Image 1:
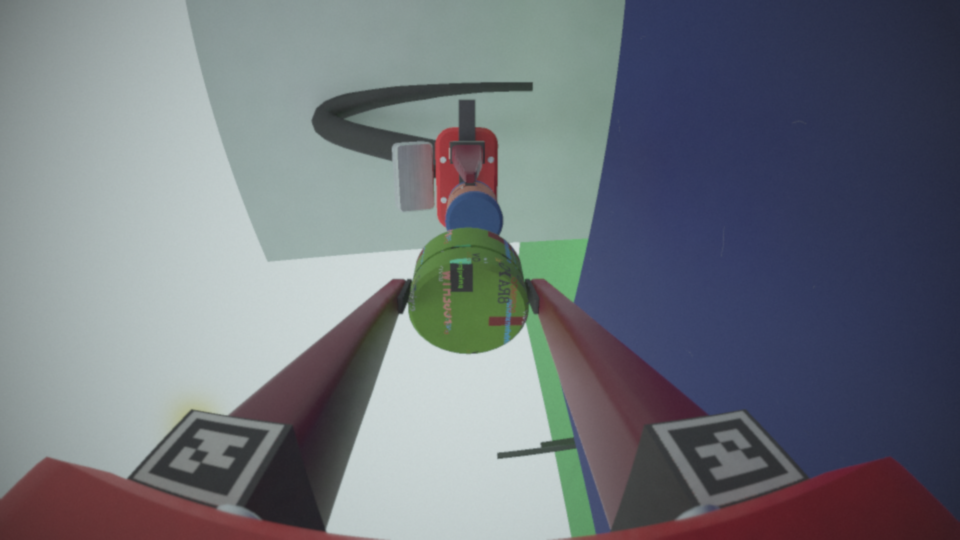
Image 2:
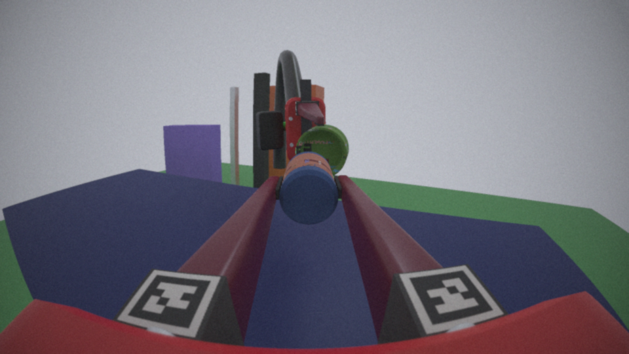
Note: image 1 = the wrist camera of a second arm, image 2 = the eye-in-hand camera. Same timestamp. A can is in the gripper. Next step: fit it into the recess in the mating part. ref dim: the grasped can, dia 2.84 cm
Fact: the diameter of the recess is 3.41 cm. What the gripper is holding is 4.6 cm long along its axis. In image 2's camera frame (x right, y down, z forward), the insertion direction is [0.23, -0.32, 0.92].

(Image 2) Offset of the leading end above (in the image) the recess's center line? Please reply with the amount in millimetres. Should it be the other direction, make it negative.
-3.0
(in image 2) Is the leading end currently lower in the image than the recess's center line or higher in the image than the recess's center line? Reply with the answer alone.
lower
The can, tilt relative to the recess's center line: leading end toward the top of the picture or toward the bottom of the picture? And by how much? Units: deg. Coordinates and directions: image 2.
down, 1°
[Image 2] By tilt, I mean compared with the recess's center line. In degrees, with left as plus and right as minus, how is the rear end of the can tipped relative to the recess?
-13°
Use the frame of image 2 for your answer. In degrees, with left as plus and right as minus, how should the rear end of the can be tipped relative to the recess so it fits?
+13°
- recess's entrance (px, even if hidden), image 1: [468, 274]
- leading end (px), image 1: [474, 222]
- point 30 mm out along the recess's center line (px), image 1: [468, 236]
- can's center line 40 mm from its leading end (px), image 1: [472, 205]
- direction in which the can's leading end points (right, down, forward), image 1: [0.02, 0.37, -0.93]
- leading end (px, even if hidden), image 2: [308, 172]
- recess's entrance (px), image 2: [320, 153]
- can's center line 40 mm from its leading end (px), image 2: [308, 194]
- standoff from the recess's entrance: 43.7 mm
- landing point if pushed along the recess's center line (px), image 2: [320, 157]
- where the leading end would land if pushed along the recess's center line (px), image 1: [476, 274]
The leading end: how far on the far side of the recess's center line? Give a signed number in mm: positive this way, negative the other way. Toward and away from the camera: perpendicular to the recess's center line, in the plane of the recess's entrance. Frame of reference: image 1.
0.0
